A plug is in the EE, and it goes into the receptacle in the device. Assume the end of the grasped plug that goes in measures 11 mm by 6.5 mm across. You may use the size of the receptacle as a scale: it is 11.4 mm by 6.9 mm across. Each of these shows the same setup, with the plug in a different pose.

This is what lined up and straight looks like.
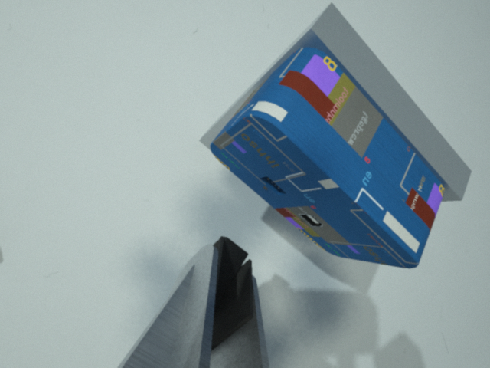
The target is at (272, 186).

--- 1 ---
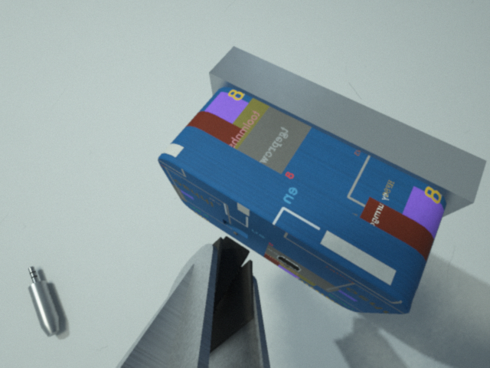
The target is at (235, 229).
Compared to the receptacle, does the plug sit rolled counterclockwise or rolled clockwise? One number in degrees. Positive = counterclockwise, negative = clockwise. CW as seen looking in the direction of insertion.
-3

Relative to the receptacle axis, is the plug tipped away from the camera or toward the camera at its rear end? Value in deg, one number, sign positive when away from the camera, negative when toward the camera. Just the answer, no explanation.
-19

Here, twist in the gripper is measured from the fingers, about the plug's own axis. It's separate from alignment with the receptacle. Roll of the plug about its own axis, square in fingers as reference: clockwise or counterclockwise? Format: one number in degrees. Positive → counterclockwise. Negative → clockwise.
25
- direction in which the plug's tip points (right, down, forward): [0.48, -0.60, 0.64]

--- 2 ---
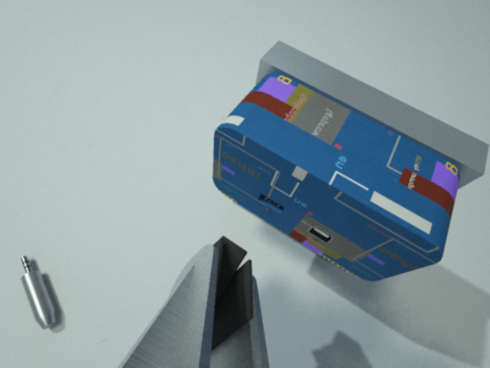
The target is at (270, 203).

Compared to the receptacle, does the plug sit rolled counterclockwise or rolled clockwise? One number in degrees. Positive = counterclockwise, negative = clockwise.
-2

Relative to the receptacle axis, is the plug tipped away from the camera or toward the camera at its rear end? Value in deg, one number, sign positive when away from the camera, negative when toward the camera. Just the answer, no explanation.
7

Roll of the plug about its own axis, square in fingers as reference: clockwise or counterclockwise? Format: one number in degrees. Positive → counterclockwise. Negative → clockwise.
24
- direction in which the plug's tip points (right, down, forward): [0.54, -0.76, 0.36]

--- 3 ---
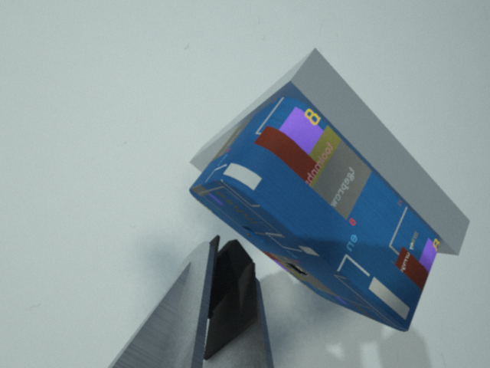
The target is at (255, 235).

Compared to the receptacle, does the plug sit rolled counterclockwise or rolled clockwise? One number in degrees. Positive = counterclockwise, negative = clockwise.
0

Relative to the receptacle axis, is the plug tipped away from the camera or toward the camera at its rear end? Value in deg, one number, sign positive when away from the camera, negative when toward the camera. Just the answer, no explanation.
-20

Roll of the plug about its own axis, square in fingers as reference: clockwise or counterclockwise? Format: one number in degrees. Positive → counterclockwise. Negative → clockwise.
-2

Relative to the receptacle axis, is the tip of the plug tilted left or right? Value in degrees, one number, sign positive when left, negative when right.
-8
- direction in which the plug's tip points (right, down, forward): [0.59, -0.52, 0.62]

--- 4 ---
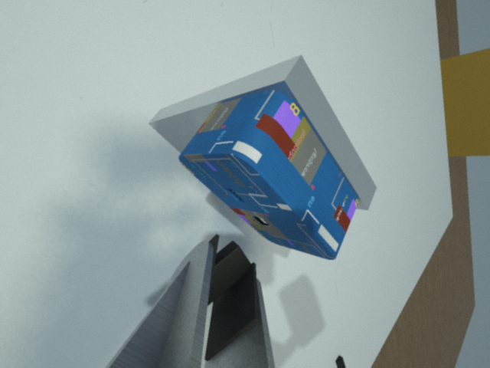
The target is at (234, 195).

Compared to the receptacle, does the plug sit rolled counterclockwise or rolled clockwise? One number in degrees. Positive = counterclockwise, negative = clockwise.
7

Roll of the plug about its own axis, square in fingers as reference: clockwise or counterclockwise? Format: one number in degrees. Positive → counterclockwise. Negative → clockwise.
-10

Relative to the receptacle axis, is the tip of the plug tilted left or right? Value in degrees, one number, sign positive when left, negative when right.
-22
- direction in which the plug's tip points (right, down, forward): [0.78, -0.57, 0.27]

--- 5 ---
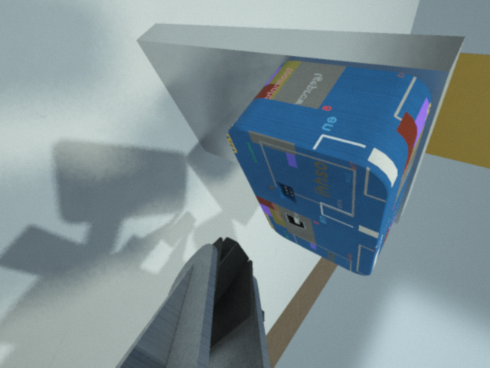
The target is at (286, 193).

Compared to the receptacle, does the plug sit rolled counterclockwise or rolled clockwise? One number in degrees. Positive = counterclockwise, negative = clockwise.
16

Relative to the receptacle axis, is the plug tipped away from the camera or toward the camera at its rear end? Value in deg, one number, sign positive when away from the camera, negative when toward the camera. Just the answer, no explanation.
-6

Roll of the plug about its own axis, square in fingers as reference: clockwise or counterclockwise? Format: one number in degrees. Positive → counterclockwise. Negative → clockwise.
-25

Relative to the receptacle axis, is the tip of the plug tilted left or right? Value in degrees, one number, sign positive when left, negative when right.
-5
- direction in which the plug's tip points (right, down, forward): [0.61, -0.67, 0.43]

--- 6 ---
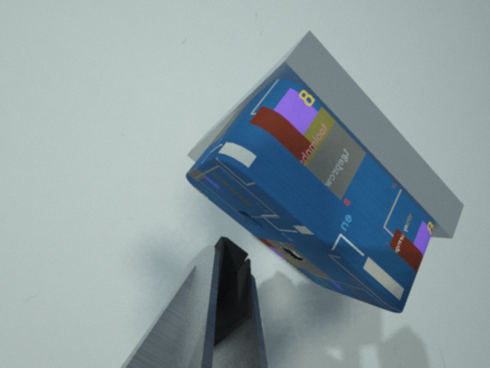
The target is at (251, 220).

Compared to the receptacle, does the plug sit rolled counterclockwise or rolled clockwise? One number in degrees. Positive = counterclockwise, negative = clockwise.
0

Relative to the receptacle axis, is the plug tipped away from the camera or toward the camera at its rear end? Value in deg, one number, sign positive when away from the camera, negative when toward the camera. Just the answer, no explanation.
0

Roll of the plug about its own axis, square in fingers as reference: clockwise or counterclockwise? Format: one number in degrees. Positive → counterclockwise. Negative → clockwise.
0

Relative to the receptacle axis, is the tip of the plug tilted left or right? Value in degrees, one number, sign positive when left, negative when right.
0
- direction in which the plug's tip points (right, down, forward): [0.54, -0.77, 0.34]

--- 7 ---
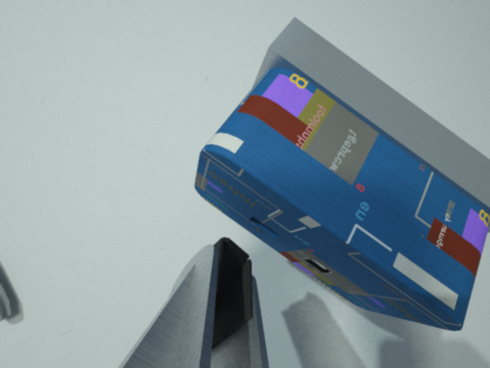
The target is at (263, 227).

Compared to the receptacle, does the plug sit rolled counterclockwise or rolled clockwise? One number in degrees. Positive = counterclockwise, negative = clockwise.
-14

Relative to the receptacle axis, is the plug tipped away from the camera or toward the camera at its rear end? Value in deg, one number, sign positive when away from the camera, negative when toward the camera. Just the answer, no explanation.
0

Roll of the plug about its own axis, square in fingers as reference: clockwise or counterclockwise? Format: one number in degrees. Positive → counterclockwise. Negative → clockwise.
0

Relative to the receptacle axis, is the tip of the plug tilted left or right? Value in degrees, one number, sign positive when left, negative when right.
-3
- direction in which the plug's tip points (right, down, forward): [0.58, -0.73, 0.36]
